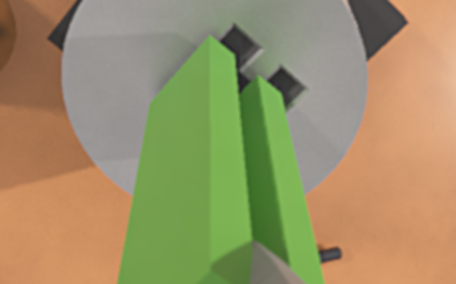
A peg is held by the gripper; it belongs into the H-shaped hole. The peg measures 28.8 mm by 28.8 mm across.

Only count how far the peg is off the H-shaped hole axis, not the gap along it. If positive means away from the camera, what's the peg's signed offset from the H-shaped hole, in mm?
+1.4 mm

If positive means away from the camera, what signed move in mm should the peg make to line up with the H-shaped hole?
-1.4 mm

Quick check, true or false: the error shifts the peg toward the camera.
False

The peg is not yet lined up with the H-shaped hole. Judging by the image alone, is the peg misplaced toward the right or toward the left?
Toward the left

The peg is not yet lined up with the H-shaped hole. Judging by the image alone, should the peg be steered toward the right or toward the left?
Toward the right

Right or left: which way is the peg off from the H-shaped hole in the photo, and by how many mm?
Left, 6.6 mm

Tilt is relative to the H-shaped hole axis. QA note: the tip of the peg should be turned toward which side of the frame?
Right
